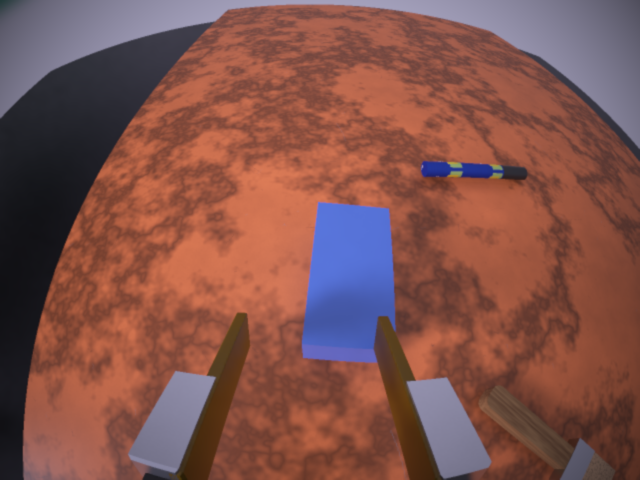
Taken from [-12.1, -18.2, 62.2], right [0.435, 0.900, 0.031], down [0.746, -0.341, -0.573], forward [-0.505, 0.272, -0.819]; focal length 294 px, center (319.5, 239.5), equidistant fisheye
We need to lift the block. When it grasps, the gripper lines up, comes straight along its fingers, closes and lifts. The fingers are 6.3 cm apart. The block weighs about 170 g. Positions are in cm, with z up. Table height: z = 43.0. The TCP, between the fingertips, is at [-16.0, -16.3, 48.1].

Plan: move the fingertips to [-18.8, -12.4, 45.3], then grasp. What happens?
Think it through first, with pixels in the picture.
Open fingertips: [299, 280] and [395, 281]
Their height above the table: 2.3 cm
Way in: clear.
The fingers overlap it by 3.2 cm from their tips.
Width at the pads: 5.3 cm
Once gripped, the pads press on it head-on.
Weight: about 170 g
Center of mass: [349, 280]
The pads can hold that.
Answer: It's held firmly, and lifts cleanly.

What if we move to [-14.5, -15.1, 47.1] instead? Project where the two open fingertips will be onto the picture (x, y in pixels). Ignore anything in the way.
[283, 351] and [403, 351]

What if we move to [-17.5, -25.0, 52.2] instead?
[54, 328] and [165, 354]
